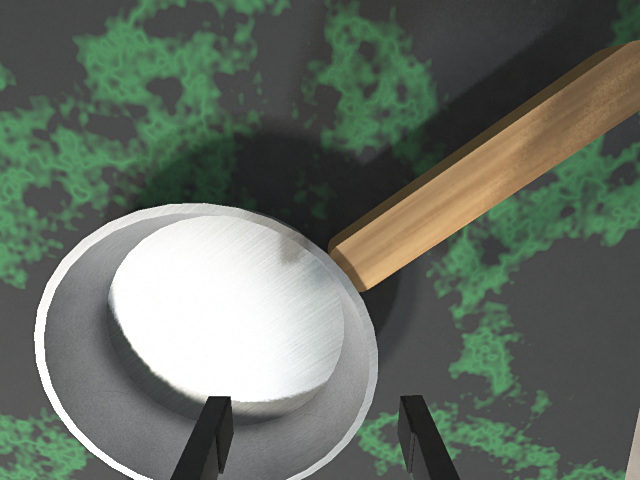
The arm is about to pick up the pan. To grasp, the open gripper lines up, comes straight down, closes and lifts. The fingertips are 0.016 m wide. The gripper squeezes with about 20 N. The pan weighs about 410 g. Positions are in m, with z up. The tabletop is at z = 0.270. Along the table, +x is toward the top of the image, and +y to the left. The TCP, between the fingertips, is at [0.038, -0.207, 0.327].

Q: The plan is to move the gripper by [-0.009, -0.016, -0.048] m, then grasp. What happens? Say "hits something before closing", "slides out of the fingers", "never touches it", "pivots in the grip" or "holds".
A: pivots in the grip
